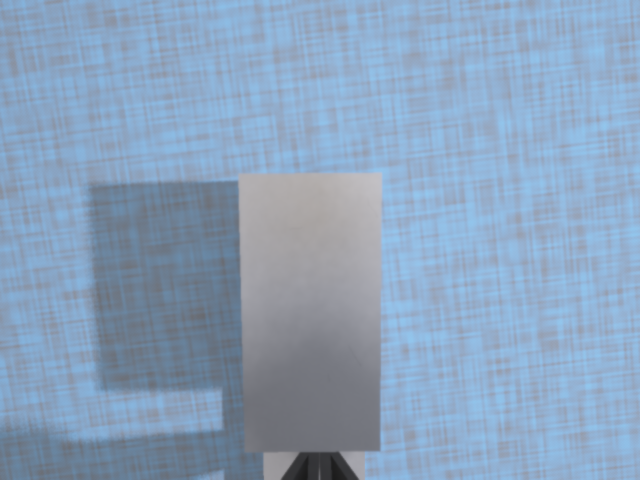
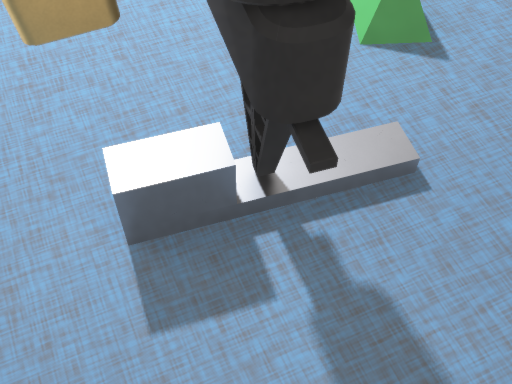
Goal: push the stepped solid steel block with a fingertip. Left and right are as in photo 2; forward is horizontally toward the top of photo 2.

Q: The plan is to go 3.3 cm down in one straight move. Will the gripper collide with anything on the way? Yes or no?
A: Yes
